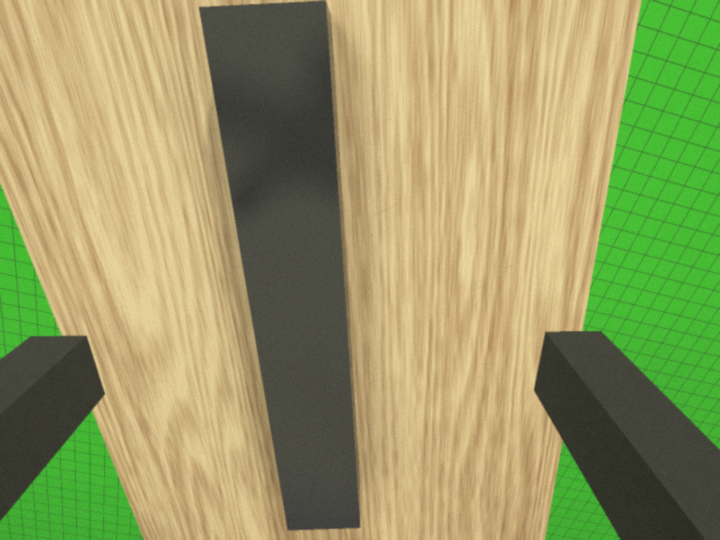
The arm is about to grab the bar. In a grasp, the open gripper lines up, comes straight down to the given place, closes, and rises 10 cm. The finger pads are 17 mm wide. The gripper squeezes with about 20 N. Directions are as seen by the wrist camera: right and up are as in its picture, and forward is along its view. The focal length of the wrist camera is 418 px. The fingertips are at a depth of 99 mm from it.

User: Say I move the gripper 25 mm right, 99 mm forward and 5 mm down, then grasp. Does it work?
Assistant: No
